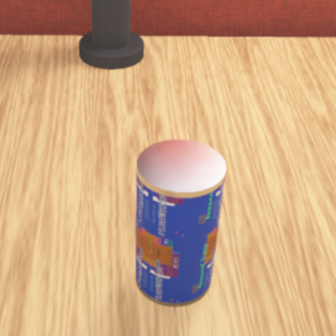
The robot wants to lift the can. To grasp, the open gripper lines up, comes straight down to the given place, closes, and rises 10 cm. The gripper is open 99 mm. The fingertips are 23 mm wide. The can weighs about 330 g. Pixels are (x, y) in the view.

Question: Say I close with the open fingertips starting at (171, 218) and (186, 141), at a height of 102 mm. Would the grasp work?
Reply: Yes
